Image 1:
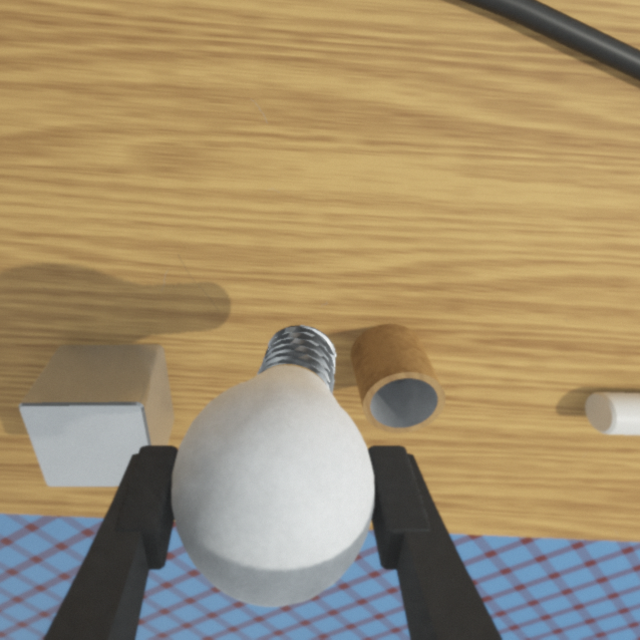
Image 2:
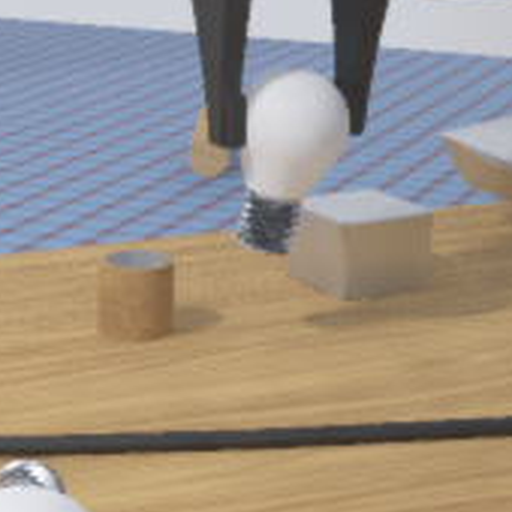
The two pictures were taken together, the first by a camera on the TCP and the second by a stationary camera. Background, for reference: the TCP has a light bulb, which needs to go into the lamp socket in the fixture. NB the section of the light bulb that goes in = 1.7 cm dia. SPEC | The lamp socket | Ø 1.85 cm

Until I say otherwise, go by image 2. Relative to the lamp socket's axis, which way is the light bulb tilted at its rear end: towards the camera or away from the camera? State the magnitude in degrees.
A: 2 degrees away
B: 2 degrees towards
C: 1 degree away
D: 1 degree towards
A
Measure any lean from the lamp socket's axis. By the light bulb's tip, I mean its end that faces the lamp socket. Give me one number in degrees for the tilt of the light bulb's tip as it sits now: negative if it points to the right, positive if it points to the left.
+12°
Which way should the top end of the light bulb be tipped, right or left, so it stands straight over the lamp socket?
It should be tipped left.
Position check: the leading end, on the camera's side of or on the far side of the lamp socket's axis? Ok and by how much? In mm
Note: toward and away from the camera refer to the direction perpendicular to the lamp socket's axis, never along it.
Camera's side, 5 mm
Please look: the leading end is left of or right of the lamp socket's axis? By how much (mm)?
Right, 36 mm
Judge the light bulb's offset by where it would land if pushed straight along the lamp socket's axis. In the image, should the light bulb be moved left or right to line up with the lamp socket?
Left
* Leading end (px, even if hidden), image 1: [301, 352]
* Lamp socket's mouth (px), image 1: [403, 403]
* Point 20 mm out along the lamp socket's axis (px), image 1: [426, 467]
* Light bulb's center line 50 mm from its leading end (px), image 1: [255, 557]
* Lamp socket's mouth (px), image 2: [136, 259]
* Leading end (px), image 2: [261, 247]
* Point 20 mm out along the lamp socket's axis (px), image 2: [136, 193]
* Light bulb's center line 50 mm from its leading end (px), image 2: [301, 80]
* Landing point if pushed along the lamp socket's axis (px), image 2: [261, 266]
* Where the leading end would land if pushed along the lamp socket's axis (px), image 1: [300, 338]
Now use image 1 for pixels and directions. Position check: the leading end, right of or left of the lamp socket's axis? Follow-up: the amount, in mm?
Left, 22 mm
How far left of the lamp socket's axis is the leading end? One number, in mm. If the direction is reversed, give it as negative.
22
